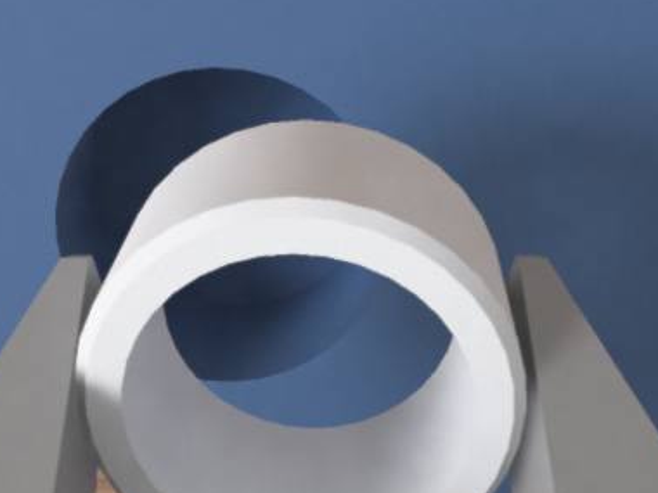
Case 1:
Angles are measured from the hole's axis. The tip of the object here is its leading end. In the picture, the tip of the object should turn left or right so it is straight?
left
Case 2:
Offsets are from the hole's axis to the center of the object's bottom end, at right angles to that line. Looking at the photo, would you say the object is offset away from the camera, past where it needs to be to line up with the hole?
No
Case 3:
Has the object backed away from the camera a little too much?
No
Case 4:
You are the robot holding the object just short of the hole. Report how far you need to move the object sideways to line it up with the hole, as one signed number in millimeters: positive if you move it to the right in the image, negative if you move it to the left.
-10.6 mm
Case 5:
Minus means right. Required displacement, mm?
10.6 mm
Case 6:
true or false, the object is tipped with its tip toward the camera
true
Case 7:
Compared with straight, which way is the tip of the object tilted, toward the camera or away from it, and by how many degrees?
Toward the camera, 4°
